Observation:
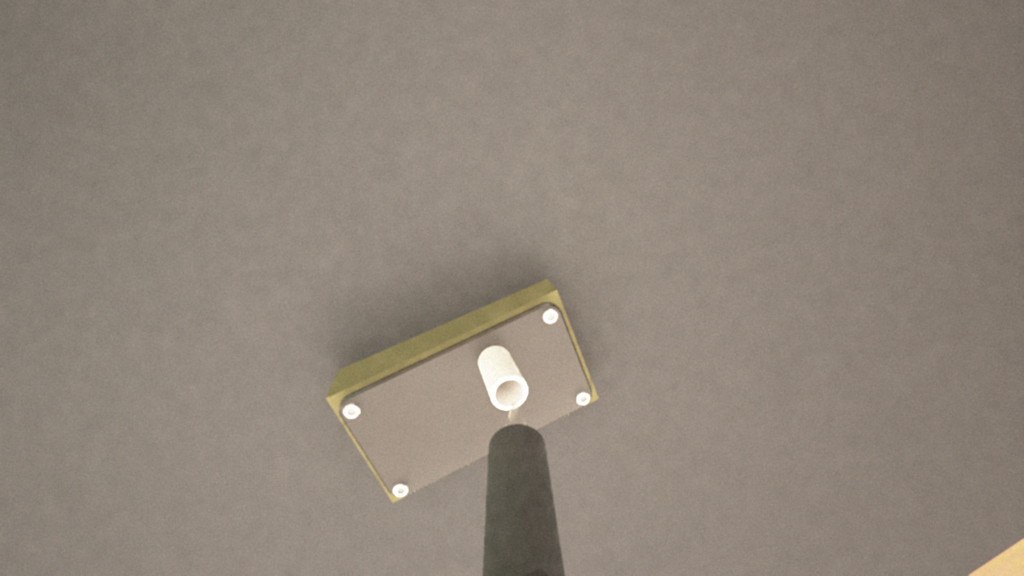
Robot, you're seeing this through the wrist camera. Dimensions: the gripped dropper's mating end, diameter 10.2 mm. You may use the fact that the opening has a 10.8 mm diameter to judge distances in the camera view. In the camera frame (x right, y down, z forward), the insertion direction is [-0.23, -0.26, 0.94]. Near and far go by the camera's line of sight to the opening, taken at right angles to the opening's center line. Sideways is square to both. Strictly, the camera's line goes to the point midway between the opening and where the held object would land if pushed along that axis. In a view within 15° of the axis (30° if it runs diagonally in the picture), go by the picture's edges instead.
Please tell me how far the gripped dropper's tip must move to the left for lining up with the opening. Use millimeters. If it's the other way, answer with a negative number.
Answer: 0

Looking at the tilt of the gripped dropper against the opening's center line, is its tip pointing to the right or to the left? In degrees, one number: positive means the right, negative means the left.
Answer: +11.5

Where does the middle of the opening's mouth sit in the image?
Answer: [509, 393]

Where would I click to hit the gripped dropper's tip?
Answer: [514, 405]

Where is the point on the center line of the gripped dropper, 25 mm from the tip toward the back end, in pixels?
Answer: [517, 452]

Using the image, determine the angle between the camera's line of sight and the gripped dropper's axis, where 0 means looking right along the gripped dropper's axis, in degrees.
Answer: 31.1°

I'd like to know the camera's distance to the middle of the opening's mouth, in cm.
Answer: 16.3 cm

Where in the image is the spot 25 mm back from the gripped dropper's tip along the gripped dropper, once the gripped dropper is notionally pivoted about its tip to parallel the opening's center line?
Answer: [535, 449]

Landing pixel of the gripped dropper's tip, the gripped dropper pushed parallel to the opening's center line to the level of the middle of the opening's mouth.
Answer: [509, 393]

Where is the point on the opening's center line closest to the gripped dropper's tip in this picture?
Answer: [515, 405]
